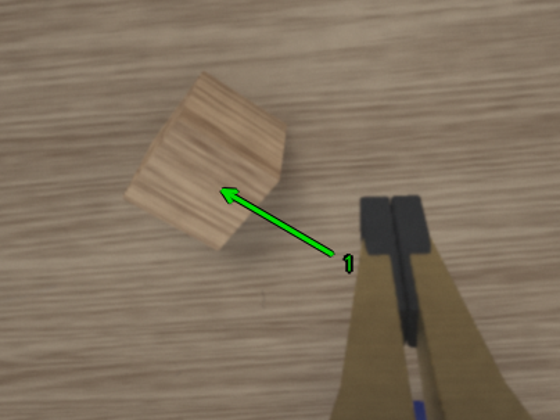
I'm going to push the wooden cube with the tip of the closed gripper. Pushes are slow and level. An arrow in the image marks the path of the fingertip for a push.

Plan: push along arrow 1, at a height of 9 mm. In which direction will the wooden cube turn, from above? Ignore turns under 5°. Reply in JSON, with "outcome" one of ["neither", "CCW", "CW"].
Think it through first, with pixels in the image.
The push goes from [331, 253] to [223, 190].
In the image, it goes mostly left.
The center of mass is at [210, 158]. Projected to the push's height, it's at [214, 146].
The push's line passes below the center of mass.
Pushing left, below the center of mass, turns it clockwise.
Answer: {"outcome": "CW"}
